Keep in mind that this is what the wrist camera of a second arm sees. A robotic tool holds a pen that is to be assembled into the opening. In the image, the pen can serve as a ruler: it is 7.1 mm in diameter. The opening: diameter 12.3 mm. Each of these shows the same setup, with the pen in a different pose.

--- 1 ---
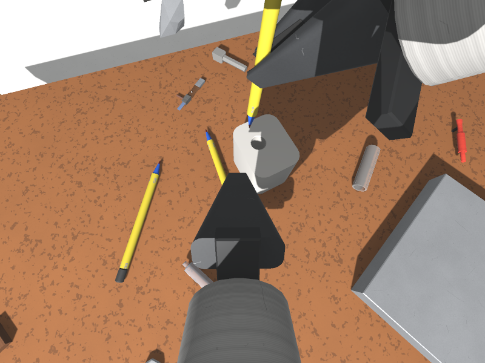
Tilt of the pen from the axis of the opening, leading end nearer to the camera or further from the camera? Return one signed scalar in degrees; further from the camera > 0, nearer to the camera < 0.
-8.4
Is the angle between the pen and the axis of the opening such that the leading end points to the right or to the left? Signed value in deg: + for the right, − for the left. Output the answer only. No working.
-2.9
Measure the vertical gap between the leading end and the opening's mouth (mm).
18.3

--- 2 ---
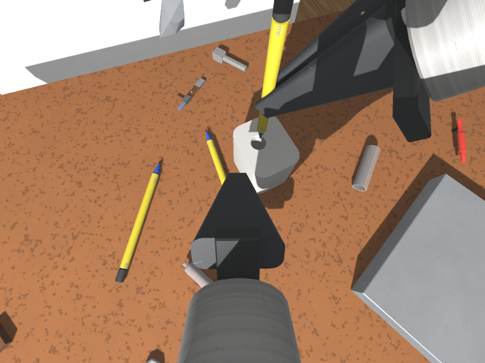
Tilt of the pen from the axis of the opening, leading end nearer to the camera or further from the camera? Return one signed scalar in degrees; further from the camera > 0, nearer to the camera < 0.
2.4
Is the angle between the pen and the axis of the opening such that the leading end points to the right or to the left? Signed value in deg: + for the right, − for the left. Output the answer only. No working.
0.7
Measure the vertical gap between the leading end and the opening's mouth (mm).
0.2

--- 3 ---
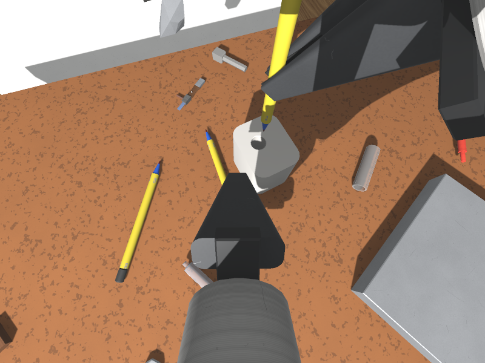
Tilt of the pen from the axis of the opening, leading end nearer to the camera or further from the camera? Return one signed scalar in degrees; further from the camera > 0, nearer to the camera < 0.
0.0
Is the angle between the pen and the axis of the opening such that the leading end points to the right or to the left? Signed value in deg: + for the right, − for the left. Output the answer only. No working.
0.0
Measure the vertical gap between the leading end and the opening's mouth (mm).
18.9

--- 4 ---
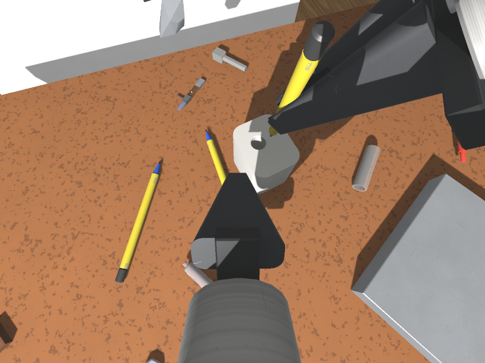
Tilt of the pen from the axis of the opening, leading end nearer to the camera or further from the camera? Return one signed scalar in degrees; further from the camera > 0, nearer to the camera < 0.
13.2
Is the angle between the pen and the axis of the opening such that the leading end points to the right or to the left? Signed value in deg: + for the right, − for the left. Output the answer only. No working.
-2.9
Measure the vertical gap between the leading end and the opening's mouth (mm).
6.8

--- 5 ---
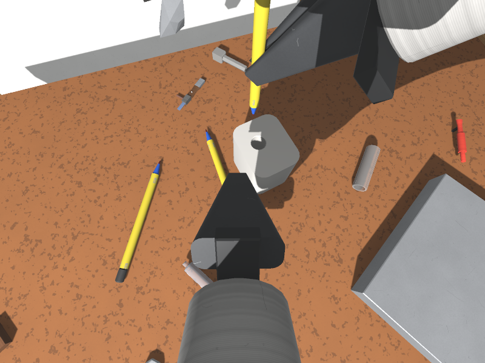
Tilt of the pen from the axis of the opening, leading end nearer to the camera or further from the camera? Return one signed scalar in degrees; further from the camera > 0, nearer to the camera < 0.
1.4
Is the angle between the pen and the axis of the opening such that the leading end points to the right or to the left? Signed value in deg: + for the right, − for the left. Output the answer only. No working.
1.2
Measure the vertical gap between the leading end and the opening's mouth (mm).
7.6

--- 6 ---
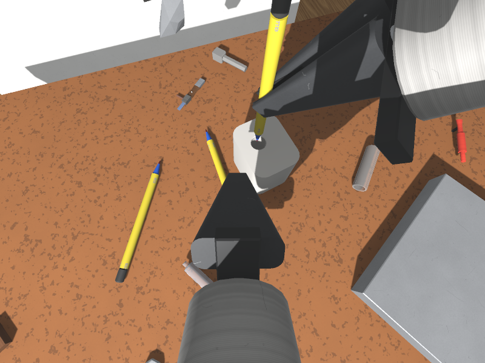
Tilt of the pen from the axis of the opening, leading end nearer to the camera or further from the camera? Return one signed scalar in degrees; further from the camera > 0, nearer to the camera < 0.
-0.1
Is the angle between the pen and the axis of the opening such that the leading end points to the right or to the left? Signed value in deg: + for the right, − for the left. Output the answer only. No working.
0.0
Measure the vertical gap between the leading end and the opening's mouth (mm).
0.8

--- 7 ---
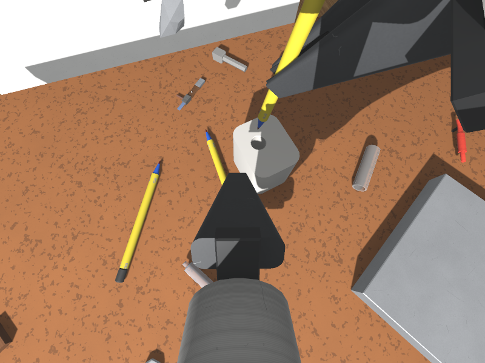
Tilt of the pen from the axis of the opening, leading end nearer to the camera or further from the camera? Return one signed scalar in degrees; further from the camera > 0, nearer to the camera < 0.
-2.0
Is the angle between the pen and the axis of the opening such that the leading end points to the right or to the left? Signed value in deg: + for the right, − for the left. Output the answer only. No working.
-8.2
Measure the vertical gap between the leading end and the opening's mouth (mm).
19.1
